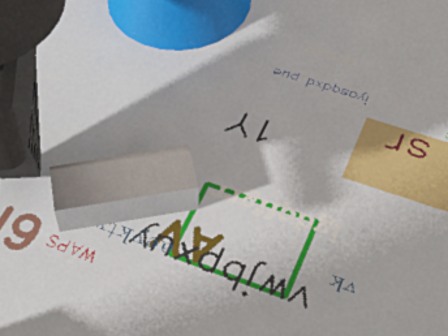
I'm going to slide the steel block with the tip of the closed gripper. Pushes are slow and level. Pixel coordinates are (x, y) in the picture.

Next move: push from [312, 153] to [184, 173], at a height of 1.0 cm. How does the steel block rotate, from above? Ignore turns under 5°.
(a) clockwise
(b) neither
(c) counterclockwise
b
